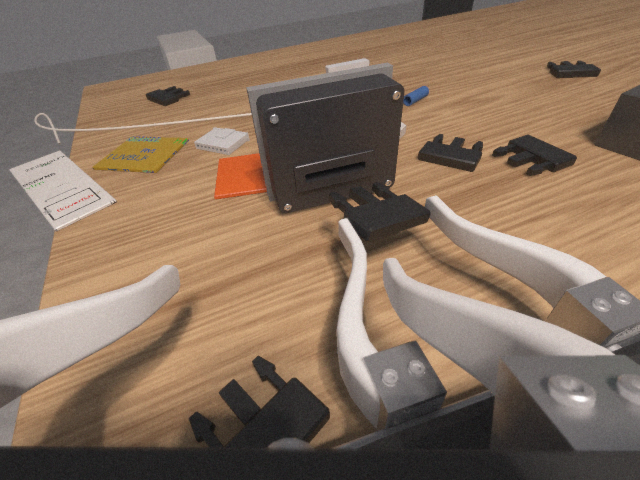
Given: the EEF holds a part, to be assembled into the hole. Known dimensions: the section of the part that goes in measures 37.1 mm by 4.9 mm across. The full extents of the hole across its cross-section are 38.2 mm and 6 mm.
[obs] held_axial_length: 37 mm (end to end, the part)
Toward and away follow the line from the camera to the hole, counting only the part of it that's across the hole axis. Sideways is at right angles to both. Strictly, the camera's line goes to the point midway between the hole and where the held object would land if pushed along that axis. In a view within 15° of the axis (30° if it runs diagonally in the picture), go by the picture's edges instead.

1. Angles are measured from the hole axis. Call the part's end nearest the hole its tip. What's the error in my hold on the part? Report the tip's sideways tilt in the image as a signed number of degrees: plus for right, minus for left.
-13°
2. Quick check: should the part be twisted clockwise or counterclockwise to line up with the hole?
counterclockwise
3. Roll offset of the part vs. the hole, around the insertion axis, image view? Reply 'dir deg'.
cw 12
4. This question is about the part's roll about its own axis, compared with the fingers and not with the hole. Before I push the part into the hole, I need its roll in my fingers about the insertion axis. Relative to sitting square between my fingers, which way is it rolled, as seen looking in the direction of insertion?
Clockwise
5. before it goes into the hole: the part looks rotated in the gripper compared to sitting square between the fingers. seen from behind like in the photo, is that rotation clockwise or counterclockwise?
clockwise
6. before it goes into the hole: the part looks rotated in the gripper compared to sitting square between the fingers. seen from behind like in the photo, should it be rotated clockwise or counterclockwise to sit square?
counterclockwise
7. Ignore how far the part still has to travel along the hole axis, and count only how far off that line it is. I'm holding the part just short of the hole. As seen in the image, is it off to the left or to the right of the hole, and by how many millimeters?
To the right, 2.2 mm
